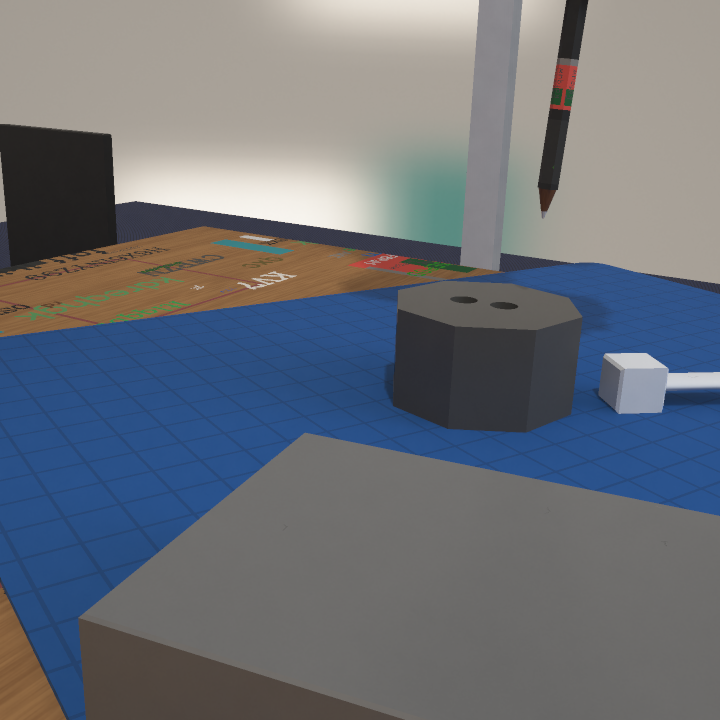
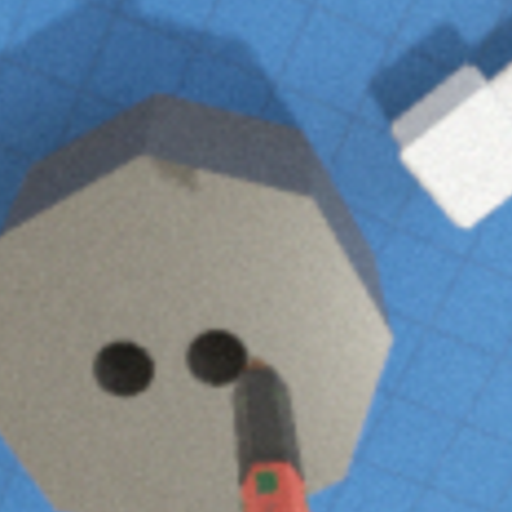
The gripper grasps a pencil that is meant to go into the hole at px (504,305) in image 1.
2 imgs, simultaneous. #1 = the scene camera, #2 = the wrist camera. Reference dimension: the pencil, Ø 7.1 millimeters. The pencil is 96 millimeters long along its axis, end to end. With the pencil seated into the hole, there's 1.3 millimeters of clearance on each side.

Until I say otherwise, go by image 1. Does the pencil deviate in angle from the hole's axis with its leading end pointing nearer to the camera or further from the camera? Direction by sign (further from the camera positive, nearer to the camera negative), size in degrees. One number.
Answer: -2
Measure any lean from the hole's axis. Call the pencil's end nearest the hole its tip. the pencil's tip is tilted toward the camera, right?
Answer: yes
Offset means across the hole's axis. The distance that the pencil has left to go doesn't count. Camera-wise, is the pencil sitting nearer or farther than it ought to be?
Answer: farther
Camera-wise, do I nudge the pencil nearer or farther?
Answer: nearer
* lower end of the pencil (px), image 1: (542, 218)
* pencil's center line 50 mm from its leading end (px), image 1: (566, 66)
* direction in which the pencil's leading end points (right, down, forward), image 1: [-0.10, 0.95, 0.30]
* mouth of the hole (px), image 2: (217, 358)
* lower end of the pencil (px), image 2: (256, 358)
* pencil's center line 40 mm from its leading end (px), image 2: (274, 505)
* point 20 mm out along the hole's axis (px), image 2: (214, 419)
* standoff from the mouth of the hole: 29 mm
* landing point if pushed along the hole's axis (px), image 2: (254, 273)
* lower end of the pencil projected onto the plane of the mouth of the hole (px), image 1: (534, 300)
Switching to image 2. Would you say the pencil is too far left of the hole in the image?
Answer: No
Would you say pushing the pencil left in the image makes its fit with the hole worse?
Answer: No
